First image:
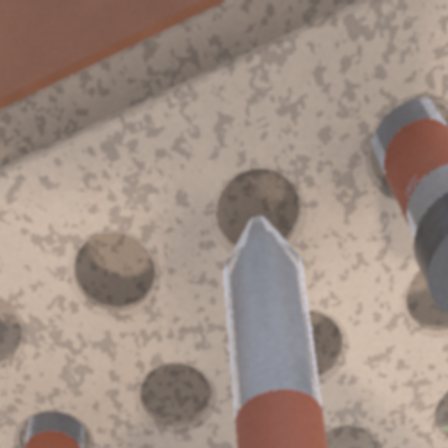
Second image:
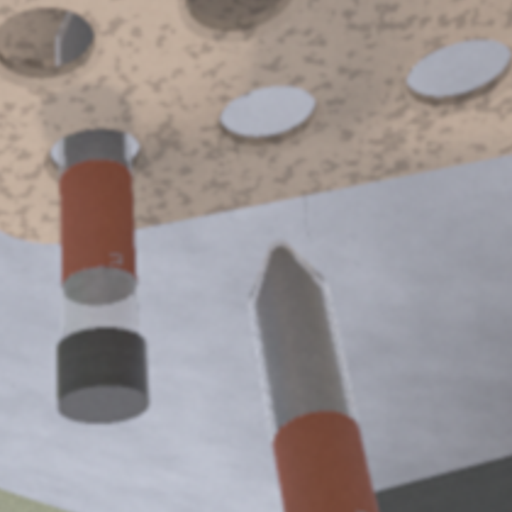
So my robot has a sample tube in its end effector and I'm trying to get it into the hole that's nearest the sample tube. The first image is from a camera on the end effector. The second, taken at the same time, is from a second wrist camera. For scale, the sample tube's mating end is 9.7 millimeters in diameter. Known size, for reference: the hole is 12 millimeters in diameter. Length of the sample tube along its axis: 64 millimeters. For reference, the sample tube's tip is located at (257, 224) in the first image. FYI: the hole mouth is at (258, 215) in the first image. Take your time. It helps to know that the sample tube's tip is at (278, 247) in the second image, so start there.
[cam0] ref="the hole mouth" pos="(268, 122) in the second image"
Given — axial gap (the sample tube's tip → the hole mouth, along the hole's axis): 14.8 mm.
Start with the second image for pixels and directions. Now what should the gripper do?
Tilt the sample tube's back end 4° to the left and 16° further from the camera, pivoting on its tip. Move the sample tube 5.2 mm nearer to the camera. Then slide it straight in.
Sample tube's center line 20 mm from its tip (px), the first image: (270, 343)
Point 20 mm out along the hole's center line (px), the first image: (272, 281)
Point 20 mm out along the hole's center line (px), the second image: (279, 262)
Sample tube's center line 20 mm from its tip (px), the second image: (301, 364)
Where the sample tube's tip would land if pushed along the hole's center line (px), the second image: (270, 146)
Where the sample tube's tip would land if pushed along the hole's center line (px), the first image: (248, 178)
